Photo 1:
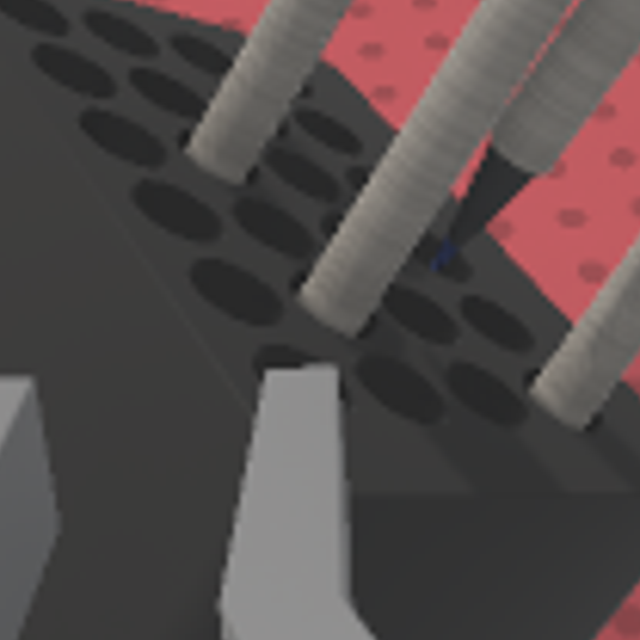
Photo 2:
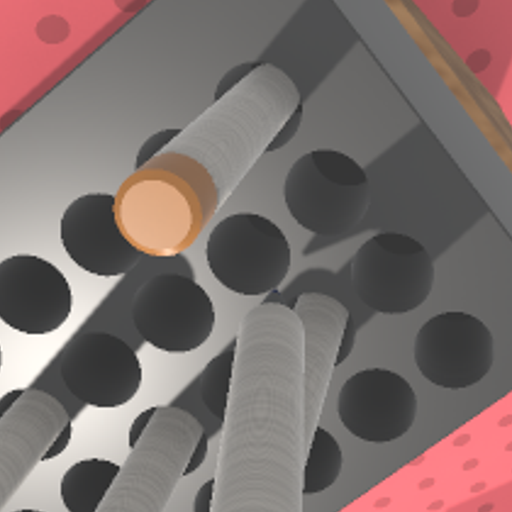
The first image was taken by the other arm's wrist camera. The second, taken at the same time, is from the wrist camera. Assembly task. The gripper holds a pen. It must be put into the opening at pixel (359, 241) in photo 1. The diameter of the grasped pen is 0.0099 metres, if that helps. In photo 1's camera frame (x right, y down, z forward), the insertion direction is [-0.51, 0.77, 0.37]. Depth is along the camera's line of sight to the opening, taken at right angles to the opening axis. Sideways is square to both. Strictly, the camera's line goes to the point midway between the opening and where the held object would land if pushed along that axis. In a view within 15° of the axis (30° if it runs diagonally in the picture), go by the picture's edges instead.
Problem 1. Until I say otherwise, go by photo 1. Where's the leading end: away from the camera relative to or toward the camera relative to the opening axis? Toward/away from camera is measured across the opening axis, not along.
toward
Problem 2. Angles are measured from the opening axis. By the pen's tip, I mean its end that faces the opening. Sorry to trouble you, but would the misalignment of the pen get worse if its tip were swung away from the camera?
Yes
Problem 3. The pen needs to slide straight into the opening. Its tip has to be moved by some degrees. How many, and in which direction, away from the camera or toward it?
7 degrees, toward the camera.
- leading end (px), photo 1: (434, 269)
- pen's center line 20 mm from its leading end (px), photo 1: (510, 163)
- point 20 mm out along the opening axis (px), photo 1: (425, 137)
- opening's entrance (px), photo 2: (173, 313)
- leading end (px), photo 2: (275, 291)
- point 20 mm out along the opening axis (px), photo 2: (146, 352)
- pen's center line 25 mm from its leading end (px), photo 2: (271, 340)
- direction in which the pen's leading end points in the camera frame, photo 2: [-0.11, -0.42, 0.90]
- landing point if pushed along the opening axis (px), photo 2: (283, 274)
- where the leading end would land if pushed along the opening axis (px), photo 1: (399, 321)
